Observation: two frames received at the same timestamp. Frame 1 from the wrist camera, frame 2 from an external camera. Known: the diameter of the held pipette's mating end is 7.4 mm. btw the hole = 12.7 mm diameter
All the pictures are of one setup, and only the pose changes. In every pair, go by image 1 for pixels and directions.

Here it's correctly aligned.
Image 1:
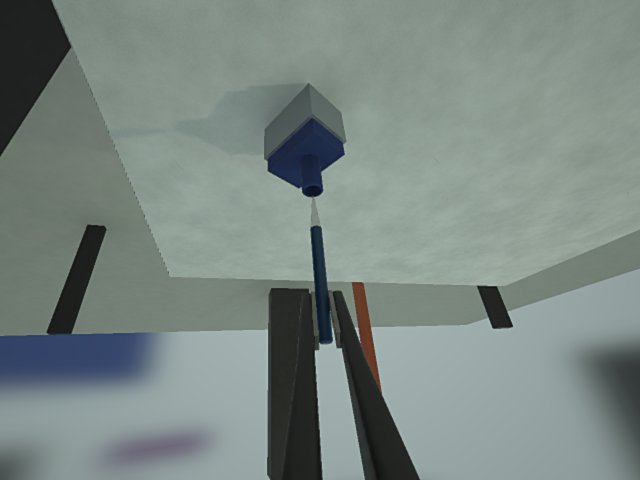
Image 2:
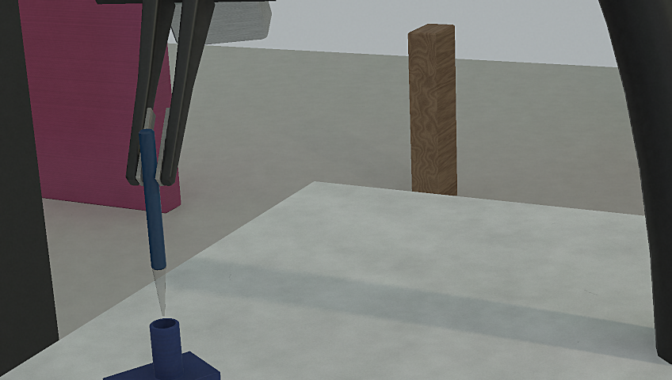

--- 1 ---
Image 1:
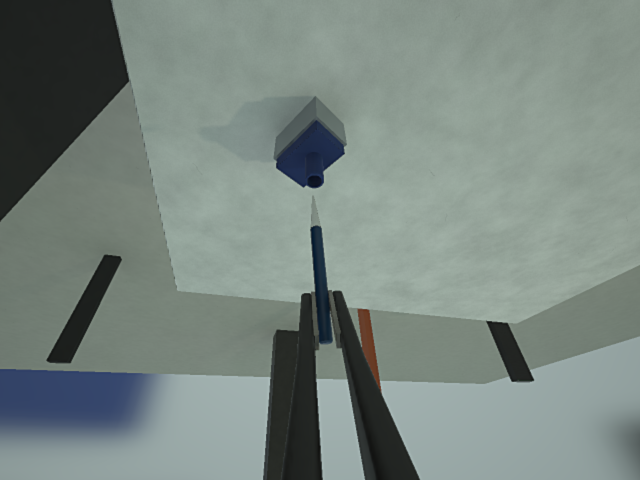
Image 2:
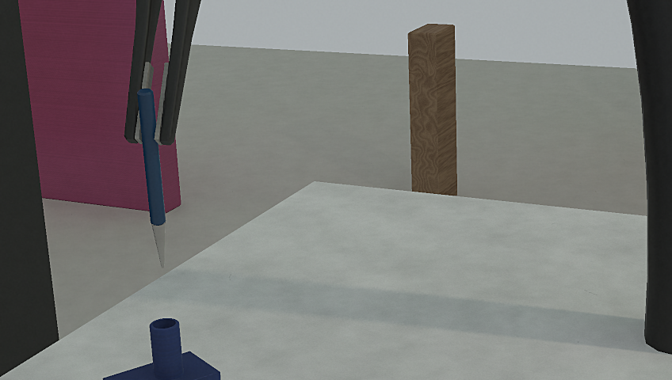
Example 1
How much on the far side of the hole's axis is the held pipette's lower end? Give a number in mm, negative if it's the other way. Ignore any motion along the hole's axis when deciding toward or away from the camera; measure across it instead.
-10

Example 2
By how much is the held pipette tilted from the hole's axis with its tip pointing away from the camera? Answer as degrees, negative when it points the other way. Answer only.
-9.5

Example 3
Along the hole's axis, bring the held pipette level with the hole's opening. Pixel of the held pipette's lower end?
(312, 171)

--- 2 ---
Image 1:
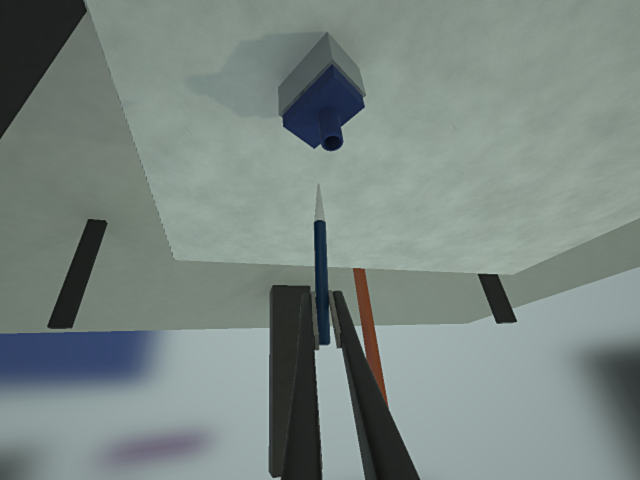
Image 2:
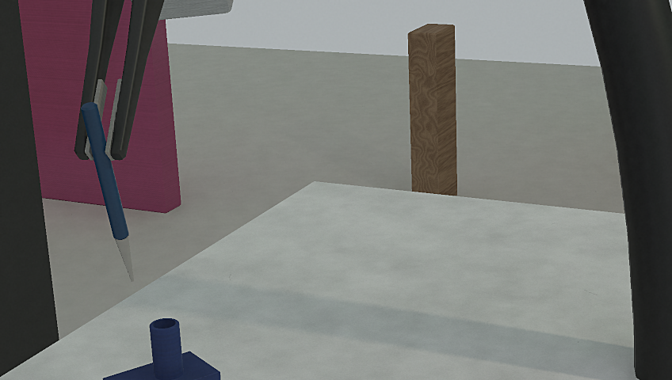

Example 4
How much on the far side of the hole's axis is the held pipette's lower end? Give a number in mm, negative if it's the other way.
8

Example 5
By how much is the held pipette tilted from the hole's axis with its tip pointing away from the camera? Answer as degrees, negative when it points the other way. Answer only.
-11.9

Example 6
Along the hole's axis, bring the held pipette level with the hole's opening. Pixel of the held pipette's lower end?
(315, 153)

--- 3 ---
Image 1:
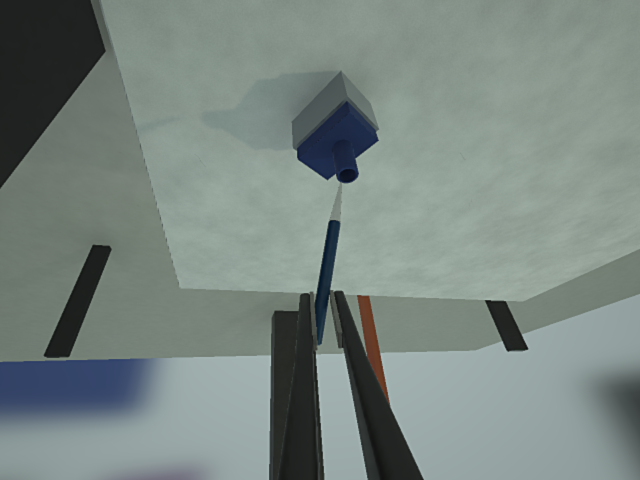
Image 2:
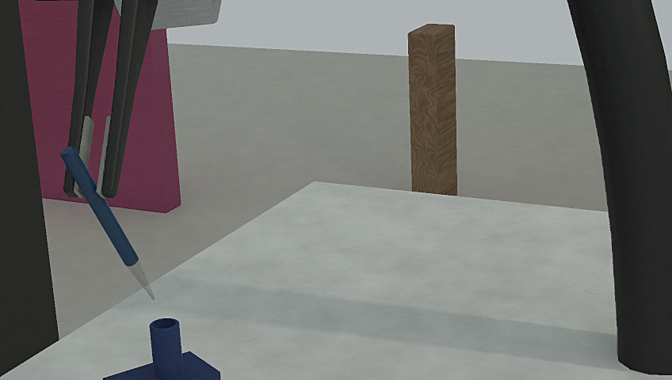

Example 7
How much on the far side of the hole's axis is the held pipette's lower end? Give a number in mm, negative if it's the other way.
-7

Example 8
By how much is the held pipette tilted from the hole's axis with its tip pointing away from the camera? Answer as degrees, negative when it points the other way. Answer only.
-17.4

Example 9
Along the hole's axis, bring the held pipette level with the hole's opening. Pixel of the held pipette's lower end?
(339, 170)

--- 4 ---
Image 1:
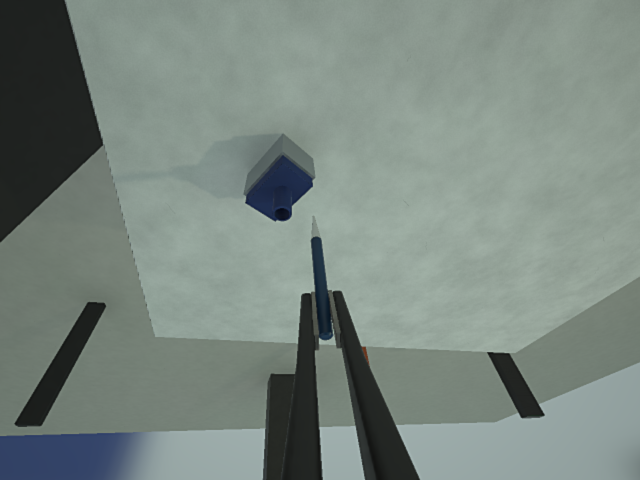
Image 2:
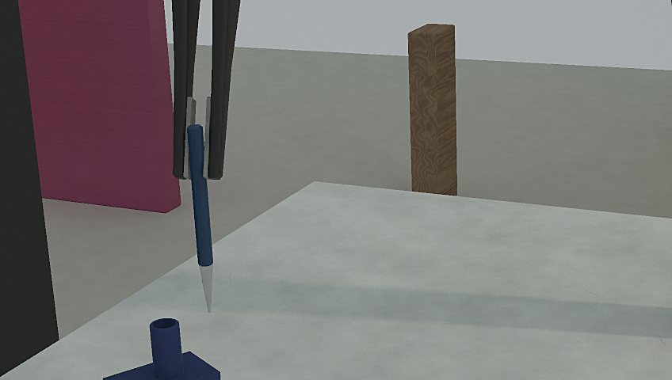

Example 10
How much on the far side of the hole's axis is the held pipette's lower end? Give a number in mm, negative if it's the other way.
-3

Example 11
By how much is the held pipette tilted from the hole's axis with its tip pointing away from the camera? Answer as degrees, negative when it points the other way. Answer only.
0.0

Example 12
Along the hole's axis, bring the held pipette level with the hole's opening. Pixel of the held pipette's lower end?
(313, 210)

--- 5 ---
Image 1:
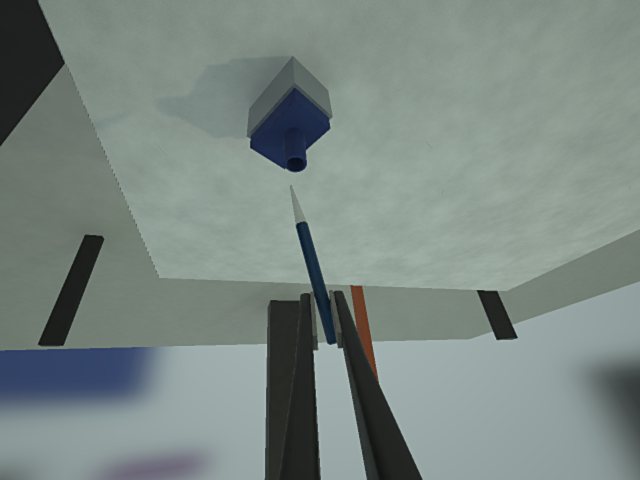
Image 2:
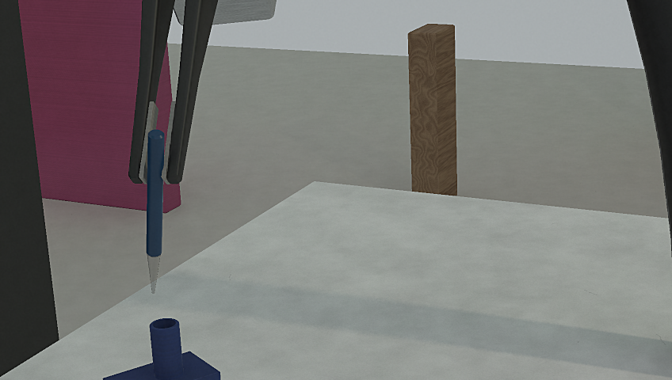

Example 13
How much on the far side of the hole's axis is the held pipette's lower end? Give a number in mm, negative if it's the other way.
2

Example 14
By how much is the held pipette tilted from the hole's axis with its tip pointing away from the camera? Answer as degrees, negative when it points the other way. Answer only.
-16.7

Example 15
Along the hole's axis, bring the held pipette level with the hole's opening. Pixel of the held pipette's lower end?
(290, 166)
